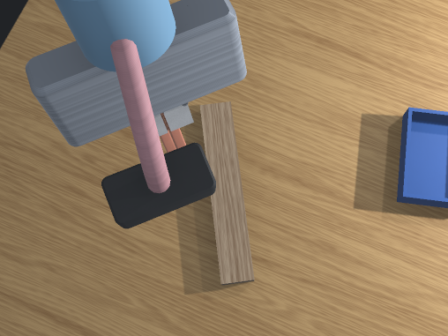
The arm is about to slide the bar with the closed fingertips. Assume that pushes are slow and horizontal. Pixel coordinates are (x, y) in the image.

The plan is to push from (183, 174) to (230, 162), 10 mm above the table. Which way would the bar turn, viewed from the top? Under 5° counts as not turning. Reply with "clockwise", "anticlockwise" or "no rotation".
clockwise

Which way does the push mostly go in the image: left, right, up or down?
right
